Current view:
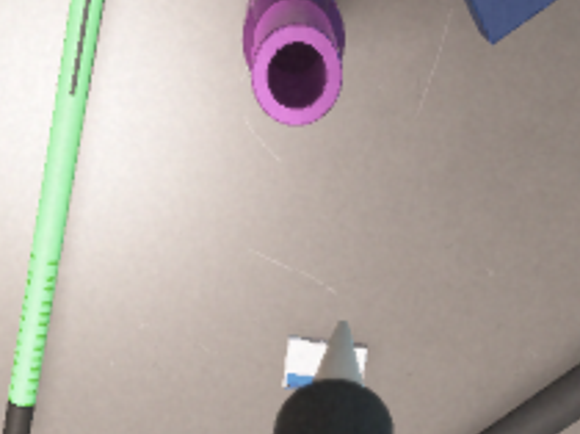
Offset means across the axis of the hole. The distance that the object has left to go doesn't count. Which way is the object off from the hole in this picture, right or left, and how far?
Right, 6.2 mm
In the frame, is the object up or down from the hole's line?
It's down from the line in the frame.
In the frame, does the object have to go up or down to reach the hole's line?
It has to go up in the frame.
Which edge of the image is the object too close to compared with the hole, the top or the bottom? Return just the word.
bottom
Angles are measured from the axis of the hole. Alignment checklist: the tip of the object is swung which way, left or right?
right
